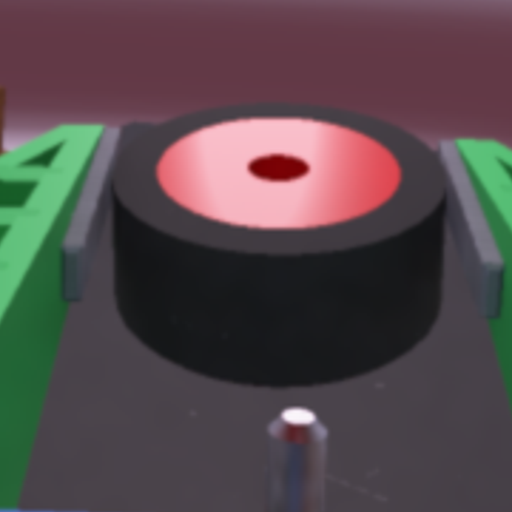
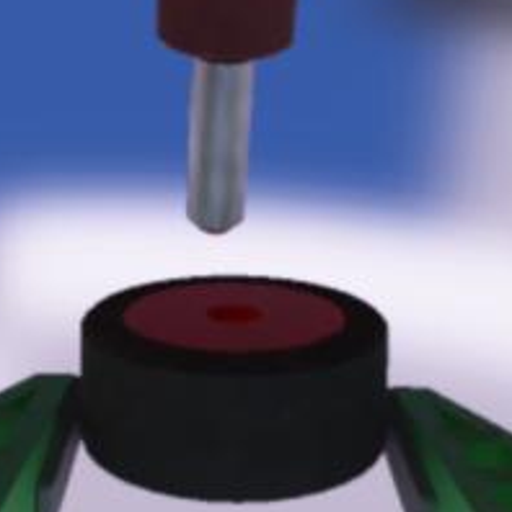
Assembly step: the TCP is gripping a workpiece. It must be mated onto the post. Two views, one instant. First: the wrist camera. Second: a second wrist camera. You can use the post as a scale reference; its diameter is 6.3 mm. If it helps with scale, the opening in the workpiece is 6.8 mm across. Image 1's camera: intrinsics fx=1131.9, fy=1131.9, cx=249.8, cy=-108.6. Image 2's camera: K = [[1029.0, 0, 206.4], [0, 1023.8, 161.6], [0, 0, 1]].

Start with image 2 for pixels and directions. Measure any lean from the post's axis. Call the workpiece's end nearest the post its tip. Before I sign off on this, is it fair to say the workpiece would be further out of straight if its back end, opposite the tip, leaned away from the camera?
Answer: No
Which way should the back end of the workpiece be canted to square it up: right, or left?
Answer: It should be canted left.
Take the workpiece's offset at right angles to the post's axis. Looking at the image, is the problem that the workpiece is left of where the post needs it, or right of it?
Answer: It's right of it.
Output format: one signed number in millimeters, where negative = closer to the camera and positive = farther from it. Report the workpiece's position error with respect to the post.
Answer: 2.7
